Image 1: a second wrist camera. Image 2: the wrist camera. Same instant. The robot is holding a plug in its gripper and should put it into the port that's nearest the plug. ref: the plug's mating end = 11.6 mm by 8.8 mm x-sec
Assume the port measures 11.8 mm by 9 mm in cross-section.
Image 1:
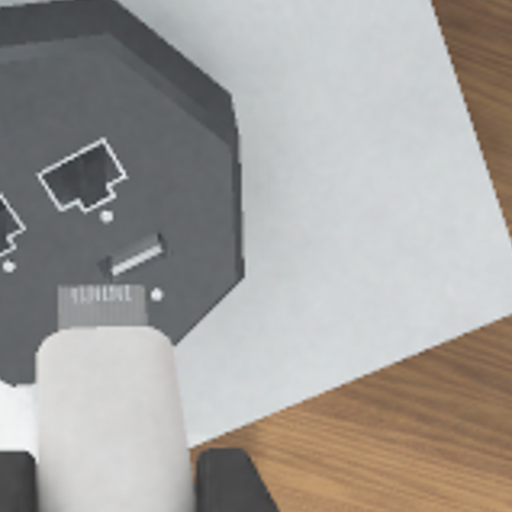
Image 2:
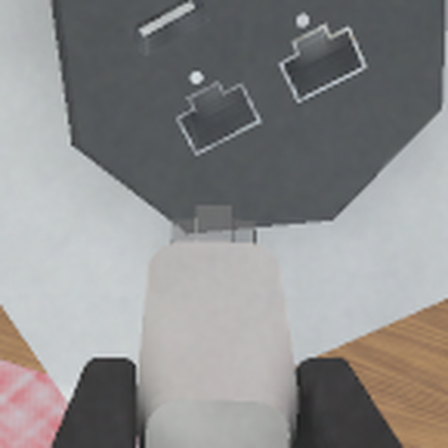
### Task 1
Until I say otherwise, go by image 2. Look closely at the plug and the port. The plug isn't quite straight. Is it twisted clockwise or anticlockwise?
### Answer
clockwise
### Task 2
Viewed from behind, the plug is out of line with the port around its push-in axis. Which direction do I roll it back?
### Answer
Counterclockwise
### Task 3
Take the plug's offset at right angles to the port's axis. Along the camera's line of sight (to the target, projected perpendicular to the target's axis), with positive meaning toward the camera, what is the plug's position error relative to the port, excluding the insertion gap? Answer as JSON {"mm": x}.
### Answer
{"mm": -2.9}
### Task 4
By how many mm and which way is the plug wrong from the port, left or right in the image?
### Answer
3.2 mm left
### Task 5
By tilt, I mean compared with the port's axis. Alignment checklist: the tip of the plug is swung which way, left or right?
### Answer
right
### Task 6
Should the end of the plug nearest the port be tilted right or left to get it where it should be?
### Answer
left
